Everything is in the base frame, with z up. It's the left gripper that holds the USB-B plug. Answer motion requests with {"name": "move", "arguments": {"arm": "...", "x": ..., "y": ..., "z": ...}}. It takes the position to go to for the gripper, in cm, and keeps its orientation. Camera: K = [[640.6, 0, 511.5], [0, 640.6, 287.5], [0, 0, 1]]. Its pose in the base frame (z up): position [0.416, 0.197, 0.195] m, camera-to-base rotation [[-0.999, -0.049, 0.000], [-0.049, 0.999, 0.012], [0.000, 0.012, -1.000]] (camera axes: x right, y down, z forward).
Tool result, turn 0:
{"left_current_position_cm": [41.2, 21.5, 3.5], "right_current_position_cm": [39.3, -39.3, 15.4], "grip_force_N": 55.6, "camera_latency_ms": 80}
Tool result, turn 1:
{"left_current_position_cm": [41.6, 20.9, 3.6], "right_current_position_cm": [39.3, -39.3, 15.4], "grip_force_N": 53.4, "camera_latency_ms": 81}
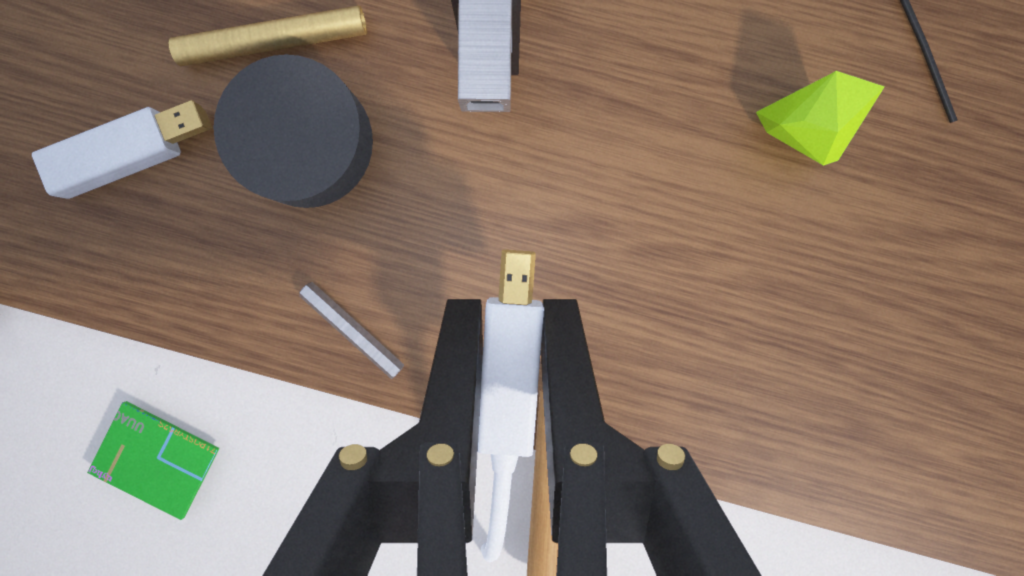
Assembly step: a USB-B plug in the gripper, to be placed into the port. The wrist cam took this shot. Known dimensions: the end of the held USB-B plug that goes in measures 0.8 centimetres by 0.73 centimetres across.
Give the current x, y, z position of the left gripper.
[41.6, 20.9, 3.6]

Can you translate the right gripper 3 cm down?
{"name": "move", "arguments": {"arm": "right", "x": 39.3, "y": -39.3, "z": 12.4}}

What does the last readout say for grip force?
53.4 N
